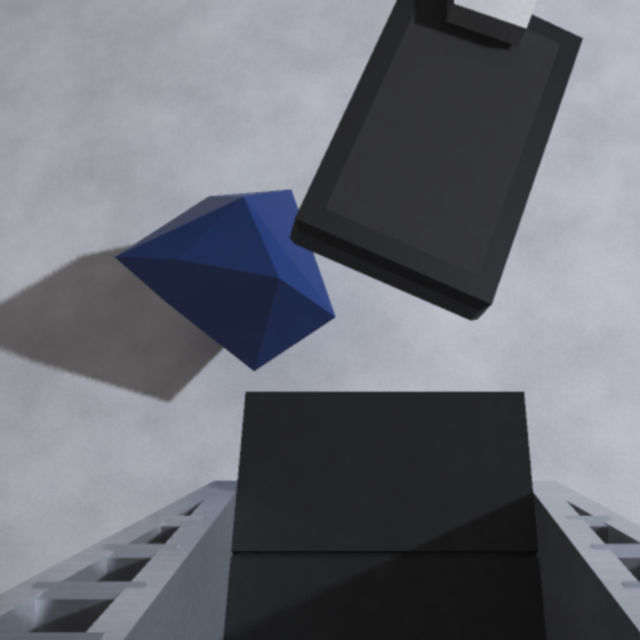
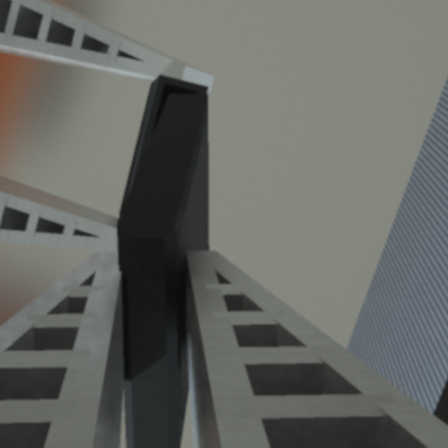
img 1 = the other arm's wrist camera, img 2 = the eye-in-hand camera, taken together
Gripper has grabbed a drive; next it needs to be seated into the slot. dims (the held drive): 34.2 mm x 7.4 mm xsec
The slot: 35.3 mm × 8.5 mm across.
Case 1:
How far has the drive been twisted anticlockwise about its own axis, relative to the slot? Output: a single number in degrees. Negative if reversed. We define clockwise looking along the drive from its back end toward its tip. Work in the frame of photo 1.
14

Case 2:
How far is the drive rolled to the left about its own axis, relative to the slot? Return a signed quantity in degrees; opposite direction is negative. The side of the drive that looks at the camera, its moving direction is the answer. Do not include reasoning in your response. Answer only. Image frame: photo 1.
-14

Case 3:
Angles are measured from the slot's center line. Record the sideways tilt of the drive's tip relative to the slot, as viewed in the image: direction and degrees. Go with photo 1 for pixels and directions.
Left, 20°

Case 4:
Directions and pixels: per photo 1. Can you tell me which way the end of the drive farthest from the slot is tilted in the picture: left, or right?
Right

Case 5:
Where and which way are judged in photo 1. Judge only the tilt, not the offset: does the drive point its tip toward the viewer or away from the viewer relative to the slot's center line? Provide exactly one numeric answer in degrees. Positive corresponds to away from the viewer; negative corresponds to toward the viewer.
6

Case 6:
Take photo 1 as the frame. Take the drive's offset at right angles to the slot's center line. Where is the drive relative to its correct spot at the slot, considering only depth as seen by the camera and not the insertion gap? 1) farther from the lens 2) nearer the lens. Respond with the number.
1

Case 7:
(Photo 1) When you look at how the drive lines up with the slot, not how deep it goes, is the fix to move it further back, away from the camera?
No
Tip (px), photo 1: (386, 277)
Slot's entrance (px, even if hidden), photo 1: (384, 409)
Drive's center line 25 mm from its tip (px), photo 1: (435, 156)
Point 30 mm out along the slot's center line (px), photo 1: (384, 238)
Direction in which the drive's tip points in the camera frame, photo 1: [-0.34, 0.86, -0.38]
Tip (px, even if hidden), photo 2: (190, 174)
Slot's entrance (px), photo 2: (164, 161)
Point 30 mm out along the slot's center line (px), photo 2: (173, 170)
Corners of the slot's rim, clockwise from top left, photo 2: (164, 82), (200, 91), (164, 241), (127, 232)
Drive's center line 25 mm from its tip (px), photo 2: (177, 228)
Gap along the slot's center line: 25.2 mm
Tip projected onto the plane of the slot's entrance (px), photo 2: (180, 167)
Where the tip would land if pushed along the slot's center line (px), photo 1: (386, 420)
